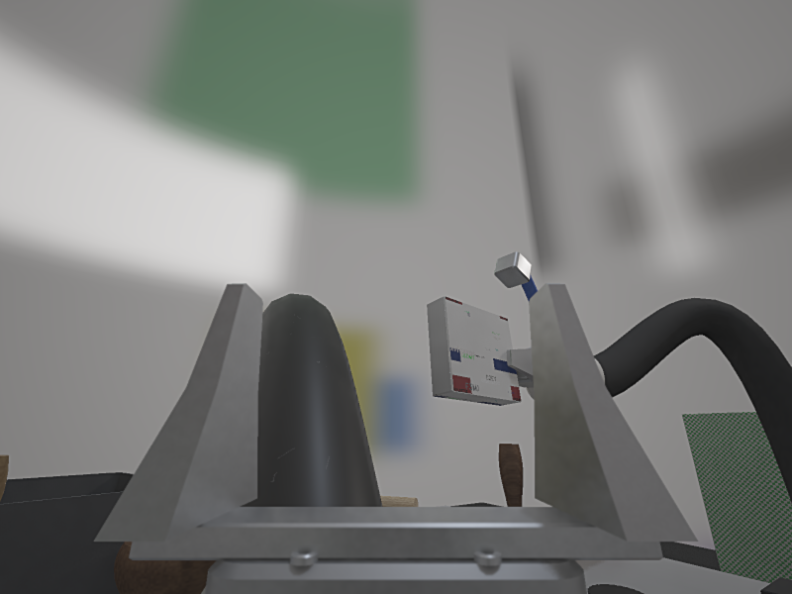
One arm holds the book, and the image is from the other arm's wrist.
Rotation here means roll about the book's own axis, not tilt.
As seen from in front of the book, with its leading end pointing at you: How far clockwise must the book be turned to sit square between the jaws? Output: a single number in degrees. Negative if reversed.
5
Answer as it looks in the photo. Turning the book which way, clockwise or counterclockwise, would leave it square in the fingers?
clockwise
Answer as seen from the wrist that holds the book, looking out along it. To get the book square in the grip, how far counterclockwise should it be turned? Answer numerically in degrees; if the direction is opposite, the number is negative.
5
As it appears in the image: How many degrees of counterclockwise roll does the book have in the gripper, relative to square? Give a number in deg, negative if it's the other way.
5
